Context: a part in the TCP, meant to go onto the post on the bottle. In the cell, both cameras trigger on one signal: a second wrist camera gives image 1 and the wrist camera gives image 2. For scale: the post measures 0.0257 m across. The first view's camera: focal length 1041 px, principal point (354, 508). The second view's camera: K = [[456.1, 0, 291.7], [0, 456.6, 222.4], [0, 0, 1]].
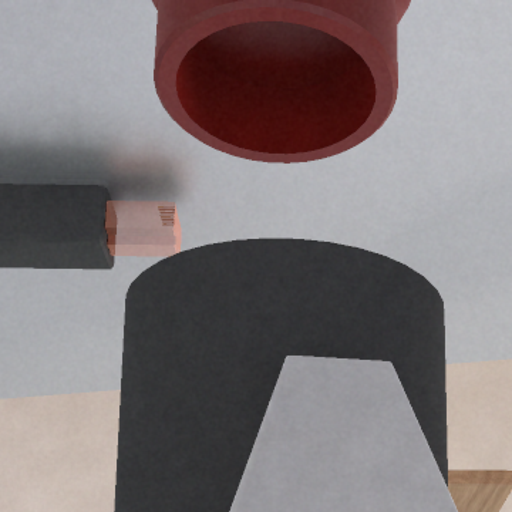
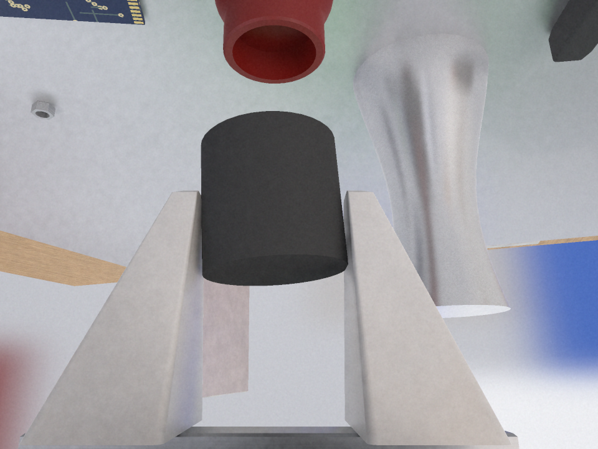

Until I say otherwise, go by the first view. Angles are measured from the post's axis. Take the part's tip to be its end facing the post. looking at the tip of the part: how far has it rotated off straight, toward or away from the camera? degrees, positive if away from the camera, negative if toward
-3.1°
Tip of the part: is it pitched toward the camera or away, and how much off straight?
Toward, 3.1°
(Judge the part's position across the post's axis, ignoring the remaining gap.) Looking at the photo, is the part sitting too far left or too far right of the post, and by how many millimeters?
Too far right, 1 mm
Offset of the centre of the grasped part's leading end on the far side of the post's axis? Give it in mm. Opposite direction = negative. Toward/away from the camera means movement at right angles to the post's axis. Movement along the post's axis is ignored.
-1
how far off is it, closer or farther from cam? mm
closer, 1 mm
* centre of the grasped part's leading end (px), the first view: (286, 312)
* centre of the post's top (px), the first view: (276, 93)
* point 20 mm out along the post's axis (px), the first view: (272, 262)
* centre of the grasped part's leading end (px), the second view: (268, 146)
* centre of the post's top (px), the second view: (274, 54)
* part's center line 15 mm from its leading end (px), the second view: (272, 206)
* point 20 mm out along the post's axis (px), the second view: (274, 125)
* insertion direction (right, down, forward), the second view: [-0.02, -0.95, 0.30]
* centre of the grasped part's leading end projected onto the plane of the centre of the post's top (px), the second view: (268, 51)
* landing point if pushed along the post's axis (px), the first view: (290, 85)
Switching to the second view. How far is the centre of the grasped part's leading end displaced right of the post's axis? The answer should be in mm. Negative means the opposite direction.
-2
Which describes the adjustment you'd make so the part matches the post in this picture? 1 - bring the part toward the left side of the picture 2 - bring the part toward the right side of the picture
2
